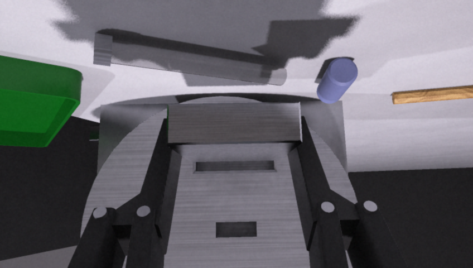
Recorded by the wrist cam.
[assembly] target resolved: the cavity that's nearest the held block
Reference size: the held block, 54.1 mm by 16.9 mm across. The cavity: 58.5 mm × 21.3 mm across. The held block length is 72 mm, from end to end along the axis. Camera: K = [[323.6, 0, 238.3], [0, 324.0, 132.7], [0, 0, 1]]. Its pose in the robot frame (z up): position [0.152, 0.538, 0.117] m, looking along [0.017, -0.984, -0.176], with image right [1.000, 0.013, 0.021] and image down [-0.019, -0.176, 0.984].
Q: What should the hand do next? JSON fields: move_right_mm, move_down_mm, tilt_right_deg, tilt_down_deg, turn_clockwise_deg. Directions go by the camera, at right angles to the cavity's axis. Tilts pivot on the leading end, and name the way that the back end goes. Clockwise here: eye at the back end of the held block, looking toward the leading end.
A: {"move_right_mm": -0.1, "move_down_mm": 0.8, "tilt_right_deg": 0, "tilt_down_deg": 0, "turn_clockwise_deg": 0}
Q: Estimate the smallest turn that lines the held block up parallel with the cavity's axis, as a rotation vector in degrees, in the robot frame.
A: [0, 0, 0]
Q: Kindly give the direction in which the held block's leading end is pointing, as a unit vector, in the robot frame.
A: [0.00, -1.00, 0.01]
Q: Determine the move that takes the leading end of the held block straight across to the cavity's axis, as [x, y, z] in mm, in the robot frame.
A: [-0.1, 0.0, 0.8]
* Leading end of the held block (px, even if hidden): (234,147)
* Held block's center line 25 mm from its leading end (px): (234,141)
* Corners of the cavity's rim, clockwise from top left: (195,142), (273,141), (274,169), (195,171)
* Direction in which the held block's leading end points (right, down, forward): [-0.01, 0.18, 0.98]
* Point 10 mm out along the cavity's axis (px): (234,154)
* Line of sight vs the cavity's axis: 6°
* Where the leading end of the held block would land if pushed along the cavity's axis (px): (234,155)
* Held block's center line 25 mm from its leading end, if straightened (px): (234,141)
